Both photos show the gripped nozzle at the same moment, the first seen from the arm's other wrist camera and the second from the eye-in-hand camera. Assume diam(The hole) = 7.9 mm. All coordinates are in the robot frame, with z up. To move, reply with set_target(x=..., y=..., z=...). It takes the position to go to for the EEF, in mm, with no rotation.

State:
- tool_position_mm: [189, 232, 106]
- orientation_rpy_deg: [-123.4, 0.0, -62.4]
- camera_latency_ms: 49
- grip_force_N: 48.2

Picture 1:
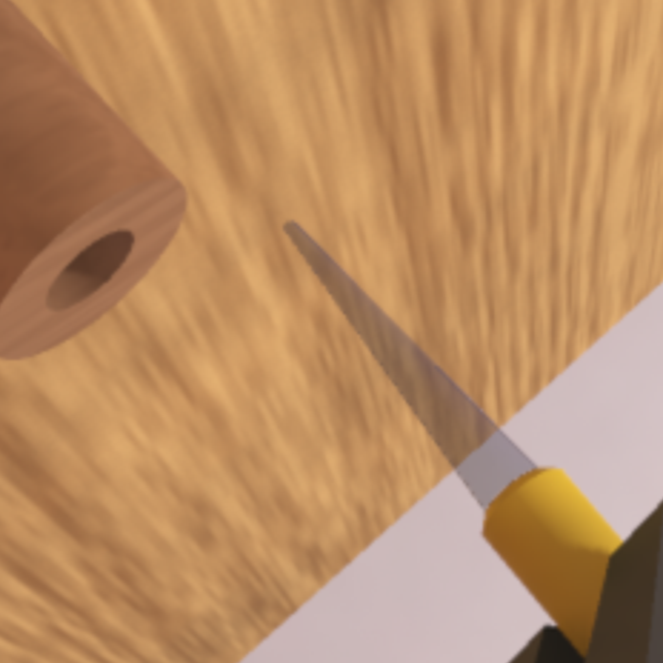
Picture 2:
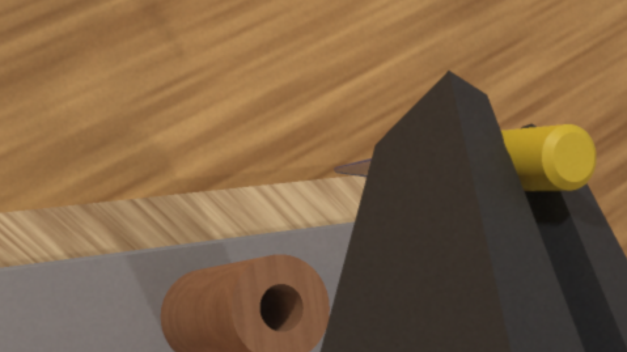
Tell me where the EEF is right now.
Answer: [189, 232, 106]

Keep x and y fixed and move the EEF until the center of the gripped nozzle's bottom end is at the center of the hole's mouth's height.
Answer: set_target(x=189, y=232, z=106)
